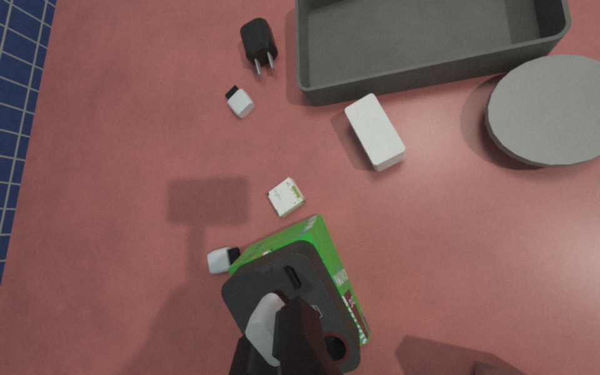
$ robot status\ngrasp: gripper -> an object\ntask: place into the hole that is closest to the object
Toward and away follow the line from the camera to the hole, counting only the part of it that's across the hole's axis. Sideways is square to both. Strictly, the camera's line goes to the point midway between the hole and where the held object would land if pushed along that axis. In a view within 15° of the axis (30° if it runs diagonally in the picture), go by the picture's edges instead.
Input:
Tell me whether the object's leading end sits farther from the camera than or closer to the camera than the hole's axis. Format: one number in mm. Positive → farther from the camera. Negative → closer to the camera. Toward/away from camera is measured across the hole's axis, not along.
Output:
-3
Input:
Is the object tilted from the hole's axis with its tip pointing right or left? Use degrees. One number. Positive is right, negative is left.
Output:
1.2
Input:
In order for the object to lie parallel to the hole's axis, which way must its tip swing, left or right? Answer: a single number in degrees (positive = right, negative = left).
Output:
-1.2
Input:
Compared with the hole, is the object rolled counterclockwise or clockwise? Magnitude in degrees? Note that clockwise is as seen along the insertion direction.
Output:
13.8 degrees counterclockwise
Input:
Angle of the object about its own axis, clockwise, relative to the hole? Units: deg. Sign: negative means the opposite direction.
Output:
-13.8
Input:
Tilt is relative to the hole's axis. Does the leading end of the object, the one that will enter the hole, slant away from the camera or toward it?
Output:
away
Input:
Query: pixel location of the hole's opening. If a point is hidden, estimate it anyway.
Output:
[293, 277]
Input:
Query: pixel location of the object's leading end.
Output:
[285, 301]
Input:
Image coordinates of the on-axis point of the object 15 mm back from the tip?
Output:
[276, 321]
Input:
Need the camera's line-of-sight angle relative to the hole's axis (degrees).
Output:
31.0
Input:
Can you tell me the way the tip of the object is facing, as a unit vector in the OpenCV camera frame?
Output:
[0.20, -0.13, 0.97]
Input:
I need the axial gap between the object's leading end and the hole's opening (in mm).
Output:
25
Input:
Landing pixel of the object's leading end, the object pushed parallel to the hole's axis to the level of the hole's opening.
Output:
[296, 274]
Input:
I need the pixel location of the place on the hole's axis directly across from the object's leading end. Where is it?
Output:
[281, 304]
